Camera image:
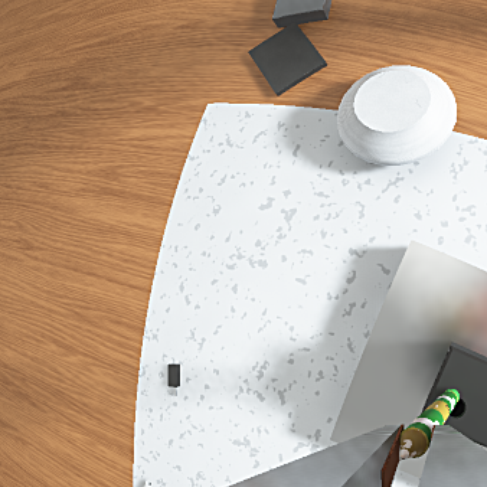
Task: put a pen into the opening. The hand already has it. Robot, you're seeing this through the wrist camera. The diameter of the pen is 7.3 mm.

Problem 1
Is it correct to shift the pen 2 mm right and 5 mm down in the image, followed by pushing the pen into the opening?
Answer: Not yet. Tilt the pen's back end 4.4° right and 3.5° down in the image, pivoting on its leading end. Then make that move, and guide it straight in.
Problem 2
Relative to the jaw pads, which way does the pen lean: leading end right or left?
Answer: right
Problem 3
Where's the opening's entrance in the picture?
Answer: (455, 407)
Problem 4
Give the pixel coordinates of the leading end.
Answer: (451, 396)
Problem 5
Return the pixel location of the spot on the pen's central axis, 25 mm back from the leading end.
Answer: (445, 403)
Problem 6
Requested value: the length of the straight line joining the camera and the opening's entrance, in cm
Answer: 20.1 cm
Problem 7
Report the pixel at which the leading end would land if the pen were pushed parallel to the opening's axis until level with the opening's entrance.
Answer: (451, 396)
